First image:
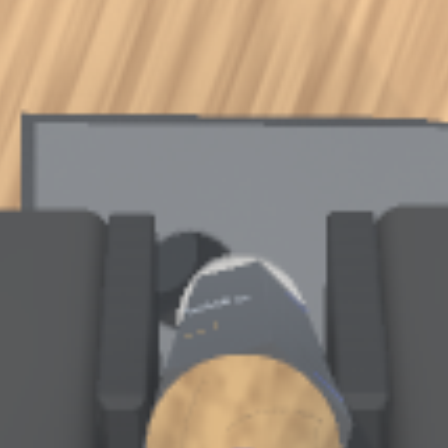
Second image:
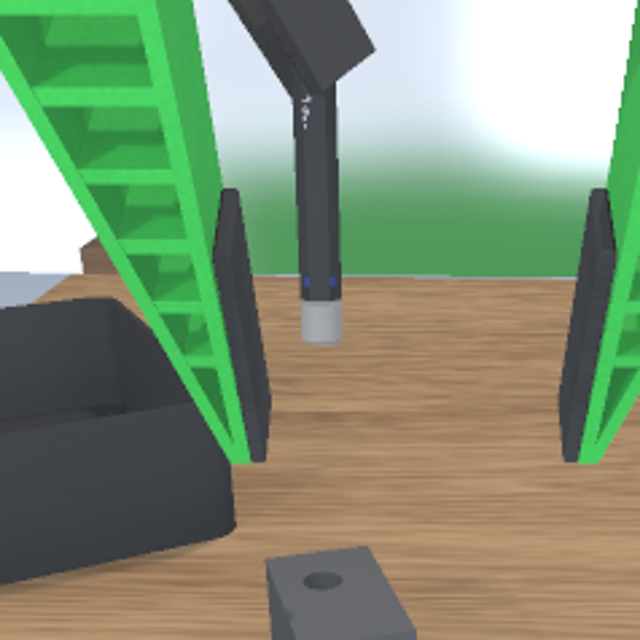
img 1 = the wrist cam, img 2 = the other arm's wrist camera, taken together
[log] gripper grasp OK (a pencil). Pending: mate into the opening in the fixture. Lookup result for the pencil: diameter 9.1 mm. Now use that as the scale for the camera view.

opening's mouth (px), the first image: (189, 282)
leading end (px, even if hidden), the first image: (241, 314)
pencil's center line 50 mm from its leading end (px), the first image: (242, 378)
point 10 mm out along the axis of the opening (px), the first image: (200, 292)
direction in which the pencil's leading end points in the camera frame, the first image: [0.08, -0.06, 0.99]
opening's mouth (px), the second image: (322, 579)
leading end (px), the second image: (322, 343)
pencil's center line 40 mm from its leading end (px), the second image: (315, 146)
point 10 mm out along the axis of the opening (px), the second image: (320, 543)
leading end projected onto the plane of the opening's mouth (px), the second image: (332, 574)
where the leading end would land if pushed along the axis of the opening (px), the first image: (167, 250)

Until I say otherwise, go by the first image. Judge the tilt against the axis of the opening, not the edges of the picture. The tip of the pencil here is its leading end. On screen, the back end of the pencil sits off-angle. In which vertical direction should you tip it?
Down

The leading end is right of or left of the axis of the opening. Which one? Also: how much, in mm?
left, 2.3 mm

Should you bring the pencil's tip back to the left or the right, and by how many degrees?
The left, 7°

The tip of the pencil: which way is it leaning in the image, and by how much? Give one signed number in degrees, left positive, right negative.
-7°

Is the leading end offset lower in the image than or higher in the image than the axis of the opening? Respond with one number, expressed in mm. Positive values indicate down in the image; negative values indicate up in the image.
-3.1

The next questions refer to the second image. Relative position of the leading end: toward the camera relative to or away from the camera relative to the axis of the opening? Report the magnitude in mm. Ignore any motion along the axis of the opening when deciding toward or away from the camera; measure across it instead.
away, 2.8 mm

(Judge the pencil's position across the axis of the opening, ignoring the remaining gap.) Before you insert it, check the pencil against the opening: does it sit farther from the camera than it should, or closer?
Farther
